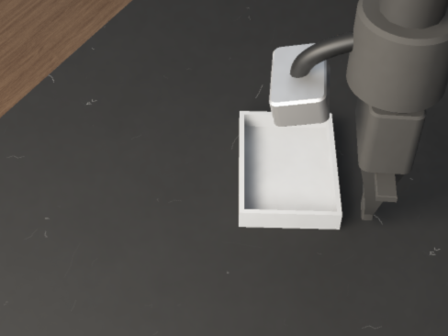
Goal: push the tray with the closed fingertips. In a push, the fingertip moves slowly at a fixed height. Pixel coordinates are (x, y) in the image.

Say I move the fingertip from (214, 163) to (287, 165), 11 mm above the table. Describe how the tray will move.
It slides along with almost no turn.
